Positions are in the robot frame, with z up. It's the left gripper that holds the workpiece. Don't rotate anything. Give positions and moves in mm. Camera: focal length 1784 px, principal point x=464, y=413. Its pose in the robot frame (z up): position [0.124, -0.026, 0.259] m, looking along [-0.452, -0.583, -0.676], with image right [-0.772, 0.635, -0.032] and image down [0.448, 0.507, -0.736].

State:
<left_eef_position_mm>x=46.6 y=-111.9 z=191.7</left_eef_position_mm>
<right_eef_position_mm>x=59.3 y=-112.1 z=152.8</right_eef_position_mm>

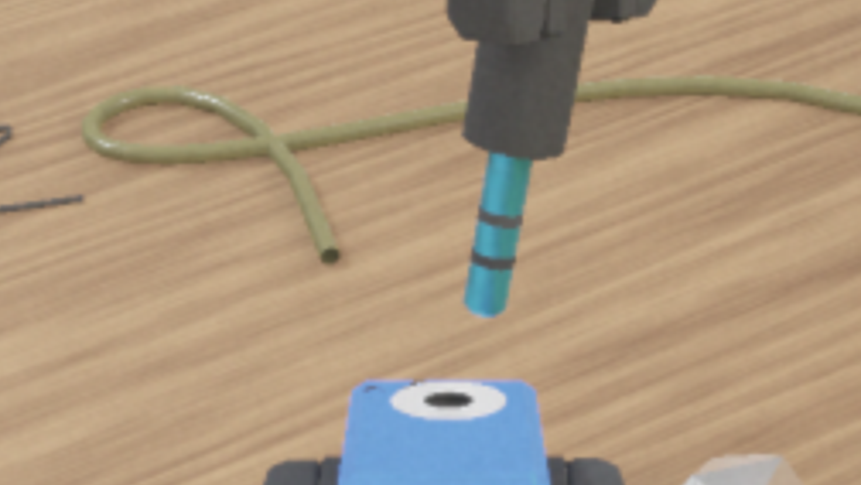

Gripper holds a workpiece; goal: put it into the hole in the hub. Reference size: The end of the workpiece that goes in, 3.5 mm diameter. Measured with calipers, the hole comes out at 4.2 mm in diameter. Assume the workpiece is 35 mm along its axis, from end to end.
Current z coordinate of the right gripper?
152.8 mm
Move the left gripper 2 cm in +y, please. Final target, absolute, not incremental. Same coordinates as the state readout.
x=46.6 y=-91.9 z=191.7
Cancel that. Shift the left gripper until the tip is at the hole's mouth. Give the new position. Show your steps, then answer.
Now at x=46.6 y=-111.9 z=191.7
Move by x=3.4 y=-0.6 z=-7.9
x: 46.6 + 3.4 = 50.0
y: -111.9 - 0.6 = -112.5
z: 191.7 - 7.9 = 183.8
=> x=50.0 y=-112.5 z=183.8
